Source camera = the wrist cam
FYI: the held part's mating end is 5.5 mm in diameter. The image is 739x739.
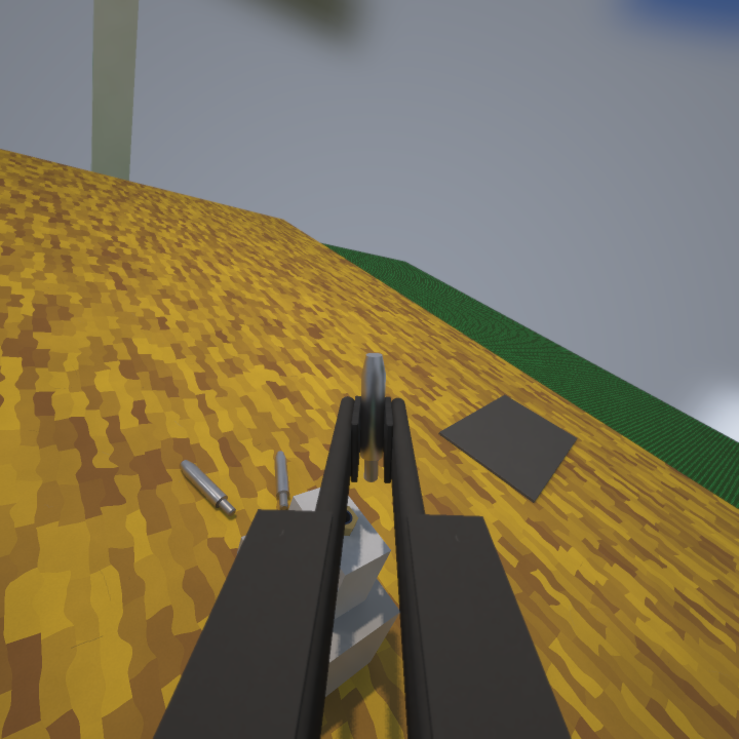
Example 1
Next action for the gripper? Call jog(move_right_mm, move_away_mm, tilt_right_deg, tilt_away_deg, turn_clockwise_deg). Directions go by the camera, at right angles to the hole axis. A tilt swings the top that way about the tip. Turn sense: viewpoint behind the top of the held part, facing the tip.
jog(-4.3, -3.8, 19, -4, 0)

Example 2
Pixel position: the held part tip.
x=370, y=479

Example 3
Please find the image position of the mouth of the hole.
x=343, y=516

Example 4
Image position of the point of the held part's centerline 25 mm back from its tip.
x=372, y=422

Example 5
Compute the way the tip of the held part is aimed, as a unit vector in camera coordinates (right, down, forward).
[-0.02, 0.95, 0.30]

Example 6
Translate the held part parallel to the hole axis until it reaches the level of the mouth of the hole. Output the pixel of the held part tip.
x=355, y=514

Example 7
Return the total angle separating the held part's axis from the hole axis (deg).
19.3

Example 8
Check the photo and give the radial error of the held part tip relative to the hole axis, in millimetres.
5.7
